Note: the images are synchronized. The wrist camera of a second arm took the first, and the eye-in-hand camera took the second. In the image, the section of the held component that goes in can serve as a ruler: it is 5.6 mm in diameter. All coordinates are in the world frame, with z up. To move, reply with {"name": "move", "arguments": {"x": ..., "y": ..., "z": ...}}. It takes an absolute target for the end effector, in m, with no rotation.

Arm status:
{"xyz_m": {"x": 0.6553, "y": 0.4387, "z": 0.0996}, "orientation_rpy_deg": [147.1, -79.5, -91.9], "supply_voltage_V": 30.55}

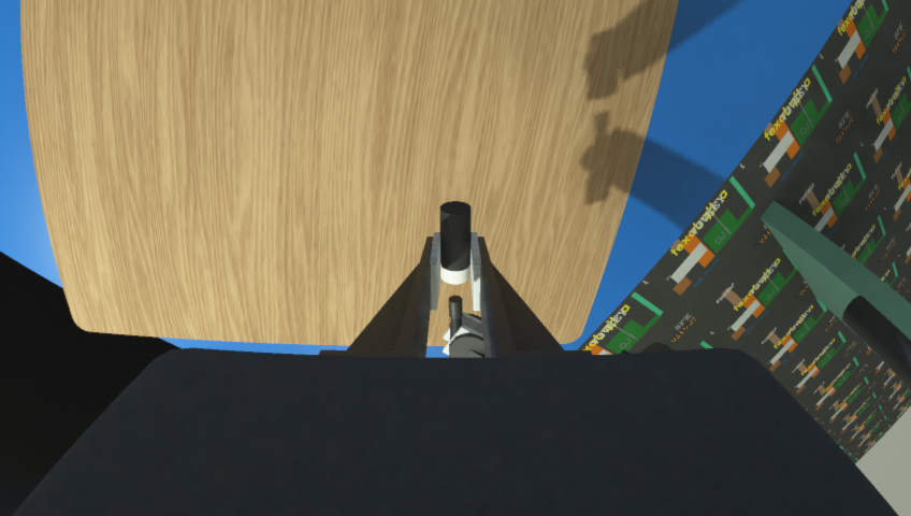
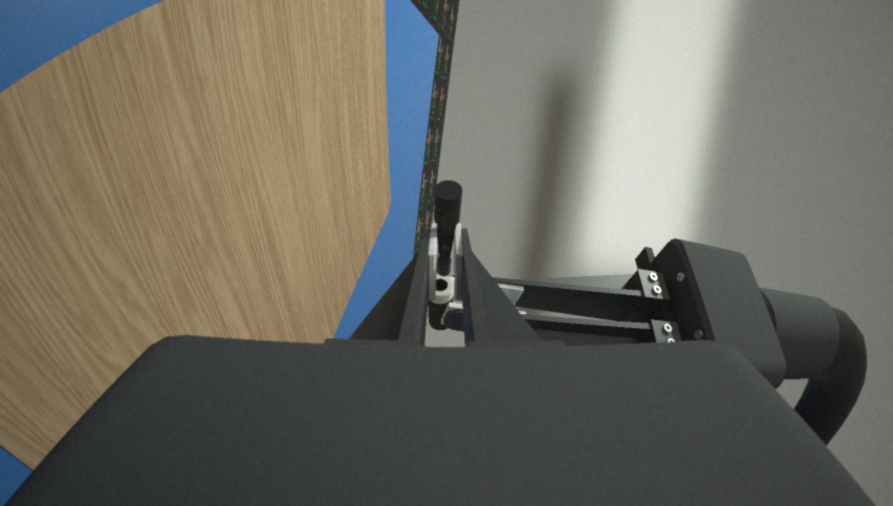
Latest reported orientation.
[147.1, -79.5, -91.9]
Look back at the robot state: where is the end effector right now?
{"x": 0.6553, "y": 0.4387, "z": 0.0996}
